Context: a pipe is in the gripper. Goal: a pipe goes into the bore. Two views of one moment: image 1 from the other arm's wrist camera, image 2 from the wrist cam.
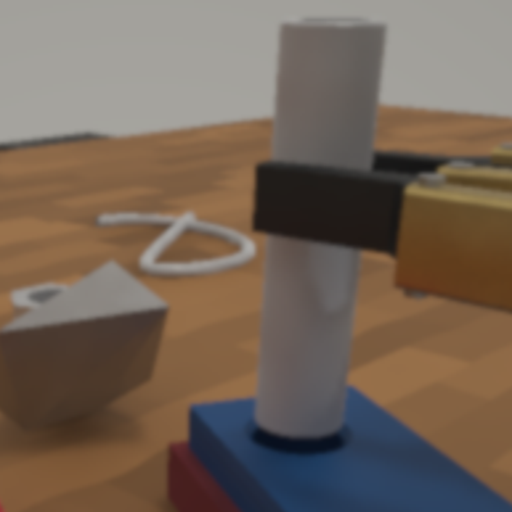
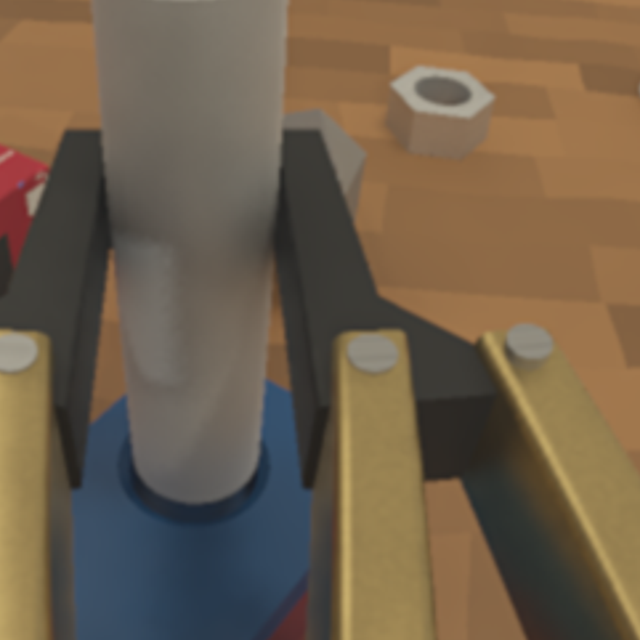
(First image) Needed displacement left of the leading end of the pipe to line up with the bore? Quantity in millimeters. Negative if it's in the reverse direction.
-0.2
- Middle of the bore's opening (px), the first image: (298, 431)
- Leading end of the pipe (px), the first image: (298, 418)
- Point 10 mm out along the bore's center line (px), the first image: (301, 394)
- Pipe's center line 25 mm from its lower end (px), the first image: (306, 322)
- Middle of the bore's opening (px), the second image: (193, 463)
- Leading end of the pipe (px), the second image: (195, 451)
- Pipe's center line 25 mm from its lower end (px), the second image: (194, 359)
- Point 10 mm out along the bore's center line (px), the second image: (193, 430)
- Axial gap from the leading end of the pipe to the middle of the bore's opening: 3.2 mm
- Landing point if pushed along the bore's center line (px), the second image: (195, 461)
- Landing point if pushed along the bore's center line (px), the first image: (297, 430)
